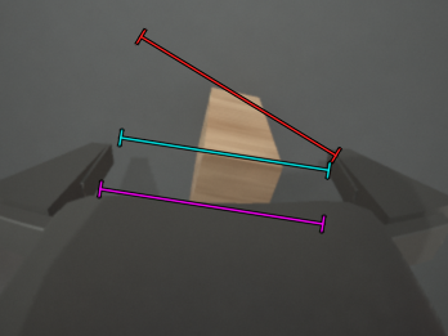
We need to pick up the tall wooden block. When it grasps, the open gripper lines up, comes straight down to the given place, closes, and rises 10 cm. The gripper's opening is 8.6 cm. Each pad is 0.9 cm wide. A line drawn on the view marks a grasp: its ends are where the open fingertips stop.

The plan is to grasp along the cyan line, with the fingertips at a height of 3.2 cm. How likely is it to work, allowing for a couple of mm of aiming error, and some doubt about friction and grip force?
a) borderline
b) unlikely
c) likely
c
